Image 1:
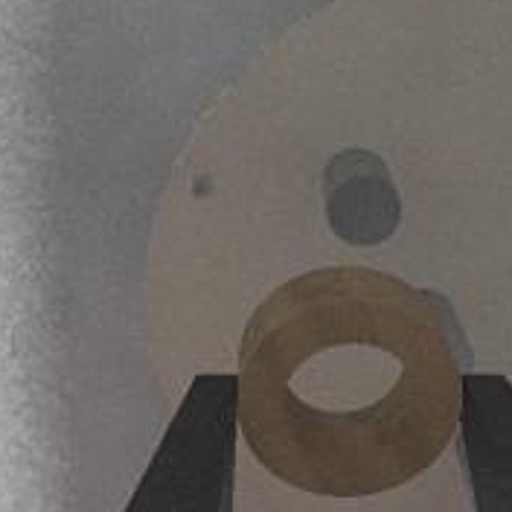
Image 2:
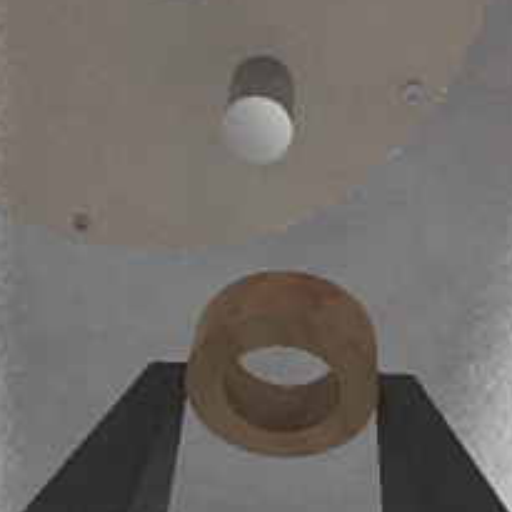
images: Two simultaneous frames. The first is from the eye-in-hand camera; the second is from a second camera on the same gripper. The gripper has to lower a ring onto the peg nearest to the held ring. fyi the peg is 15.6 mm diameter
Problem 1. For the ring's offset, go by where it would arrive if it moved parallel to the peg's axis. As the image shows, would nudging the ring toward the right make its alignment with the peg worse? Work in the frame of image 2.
Yes

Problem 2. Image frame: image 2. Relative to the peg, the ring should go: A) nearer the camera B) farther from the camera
A
